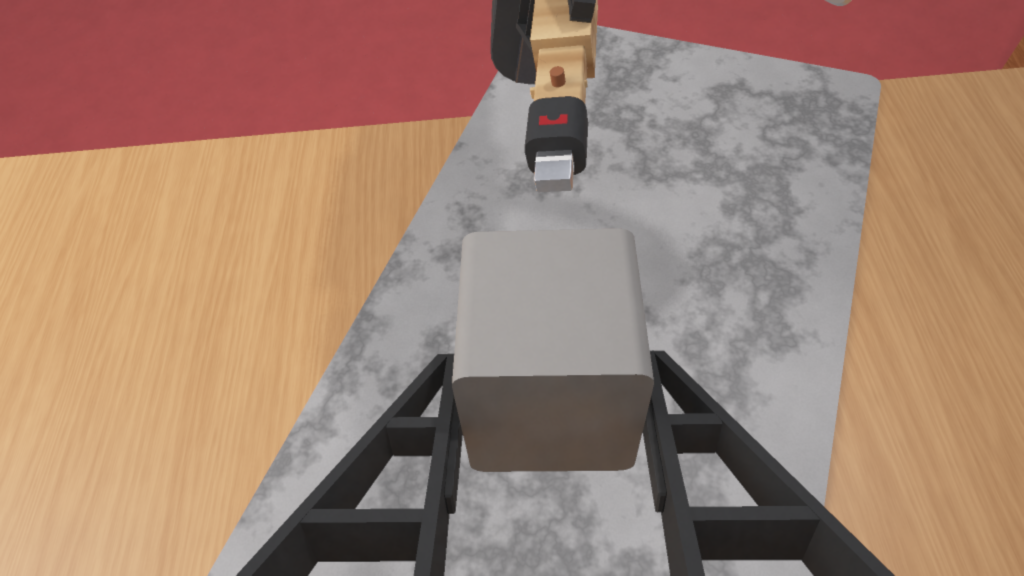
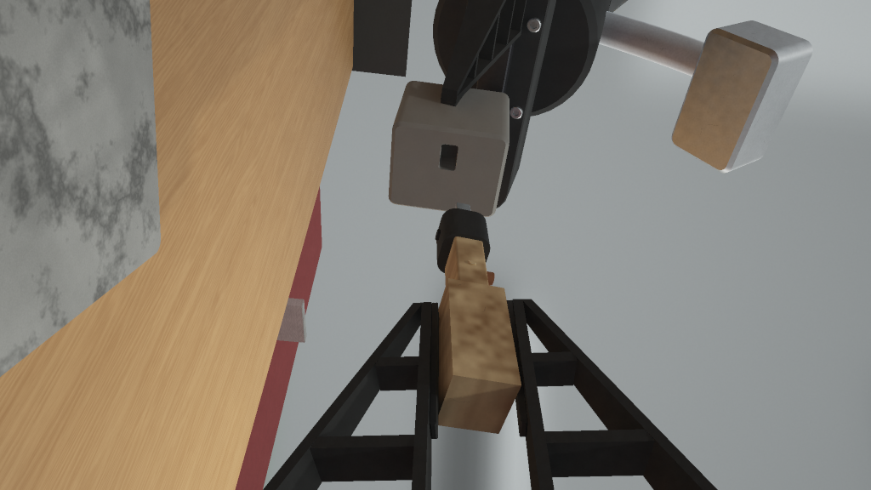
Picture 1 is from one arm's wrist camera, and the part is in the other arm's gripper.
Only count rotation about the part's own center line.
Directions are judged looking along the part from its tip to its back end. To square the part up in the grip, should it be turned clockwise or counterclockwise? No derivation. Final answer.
Clockwise

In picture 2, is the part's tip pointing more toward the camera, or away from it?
Away
